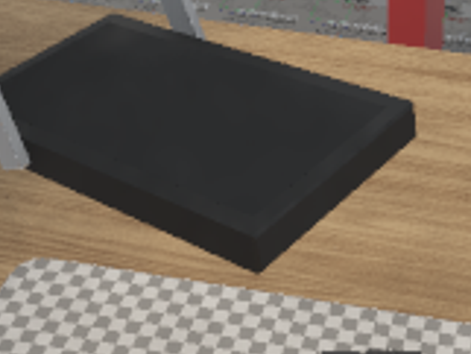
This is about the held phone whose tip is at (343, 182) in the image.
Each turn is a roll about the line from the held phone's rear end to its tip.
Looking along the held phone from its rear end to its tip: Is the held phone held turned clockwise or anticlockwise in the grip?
Clockwise
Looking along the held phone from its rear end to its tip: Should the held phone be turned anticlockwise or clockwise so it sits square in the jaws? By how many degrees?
4.0° anticlockwise
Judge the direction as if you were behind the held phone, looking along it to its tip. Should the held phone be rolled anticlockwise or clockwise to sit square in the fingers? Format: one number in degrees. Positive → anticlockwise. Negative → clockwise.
4.0
